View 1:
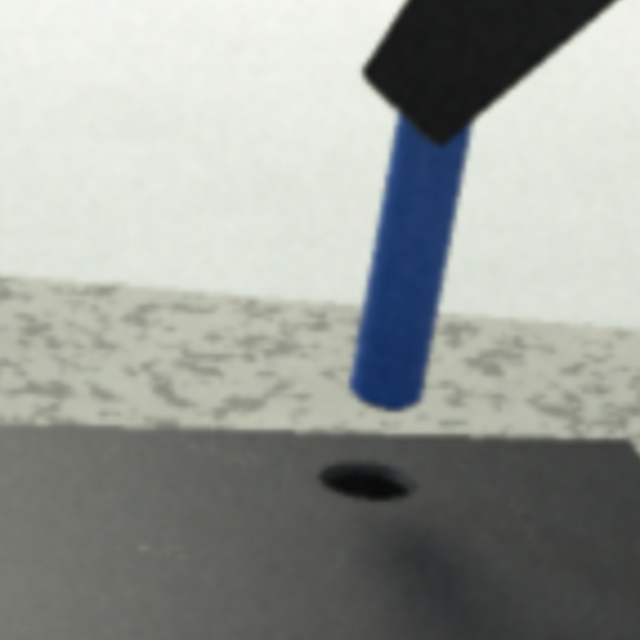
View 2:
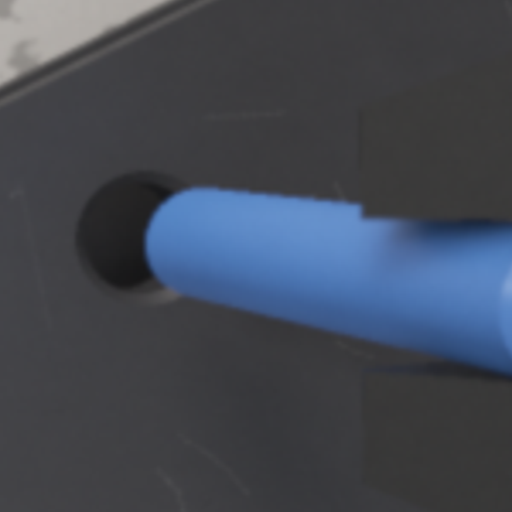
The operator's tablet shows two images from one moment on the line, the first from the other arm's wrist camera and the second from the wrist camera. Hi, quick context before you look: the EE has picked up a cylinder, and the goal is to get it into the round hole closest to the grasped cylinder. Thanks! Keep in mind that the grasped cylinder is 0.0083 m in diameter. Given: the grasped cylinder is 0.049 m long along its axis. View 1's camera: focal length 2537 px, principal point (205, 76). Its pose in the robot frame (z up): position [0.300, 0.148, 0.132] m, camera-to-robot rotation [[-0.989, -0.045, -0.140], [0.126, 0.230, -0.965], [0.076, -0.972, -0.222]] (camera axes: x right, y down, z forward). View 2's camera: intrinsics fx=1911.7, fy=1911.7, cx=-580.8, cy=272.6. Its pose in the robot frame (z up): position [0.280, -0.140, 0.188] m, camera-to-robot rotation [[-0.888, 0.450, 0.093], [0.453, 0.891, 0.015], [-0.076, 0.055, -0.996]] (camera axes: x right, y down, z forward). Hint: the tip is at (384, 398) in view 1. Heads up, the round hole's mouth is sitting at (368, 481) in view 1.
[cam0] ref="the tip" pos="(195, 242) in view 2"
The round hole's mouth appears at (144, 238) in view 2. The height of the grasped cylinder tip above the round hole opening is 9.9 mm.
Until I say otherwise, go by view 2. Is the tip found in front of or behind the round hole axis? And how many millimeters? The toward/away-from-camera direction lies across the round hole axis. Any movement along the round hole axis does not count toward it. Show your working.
View 2: tip at (195, 242), round hole at (144, 238)
View 1: tip at (384, 398), round hole at (368, 481)
Let g be the gap along the axis, d the offset away from view 2's camera, and s the offset downward in view 2
s ≈ -0.2 mm
In view 2 it looks 3.7 mm out along the axis: 0.28 g + 0.96 d = 3.7
In view 1 it looks 9.2 mm out along the axis: 0.93 g - 0.13 d - 0.34 s = 9.2
Solving: g = 10.0 mm, d = 1.0 mm
Final answer: 1.0 mm behind
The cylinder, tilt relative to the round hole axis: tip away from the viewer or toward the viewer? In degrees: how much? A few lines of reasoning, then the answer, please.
Tip at (195, 242)
30 mm back along its center line: (397, 277)
If it were straight, that would be at (354, 261)
The difference has a component of 46.0 px away from the viewer
At about 16.74 px/mm, that's 46.0 / 16.74 = 2.7 mm
Its back end leans asin(2.7 / 30) = 5° that way, so its tip points toward the viewer
Final answer: 5° toward
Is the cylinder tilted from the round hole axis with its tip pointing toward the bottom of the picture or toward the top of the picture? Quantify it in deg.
1° up
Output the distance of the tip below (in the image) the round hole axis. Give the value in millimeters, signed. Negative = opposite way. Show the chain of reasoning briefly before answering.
Tip at (195, 242), round hole at (144, 238)
Gap along the axis ≈ 9.9 mm
Pushed straight in, it lands at (155, 237)
Its miss has a component of 2.6 px toward the top of the picture
Scale that way ≈ 12.16 px/mm
Offset = 2.6 / 12.16 = 0.2 mm
Final answer: -0.2
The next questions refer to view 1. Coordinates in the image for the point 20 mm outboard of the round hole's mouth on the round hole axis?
(384, 311)
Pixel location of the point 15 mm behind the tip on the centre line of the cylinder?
(406, 273)
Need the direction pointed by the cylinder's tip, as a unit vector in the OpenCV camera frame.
[-0.15, 0.95, 0.28]
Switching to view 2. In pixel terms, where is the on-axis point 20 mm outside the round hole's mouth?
(228, 248)
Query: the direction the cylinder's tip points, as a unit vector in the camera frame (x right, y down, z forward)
[-0.01, -0.09, 1.00]
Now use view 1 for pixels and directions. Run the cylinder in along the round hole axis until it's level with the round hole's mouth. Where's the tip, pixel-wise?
(376, 482)
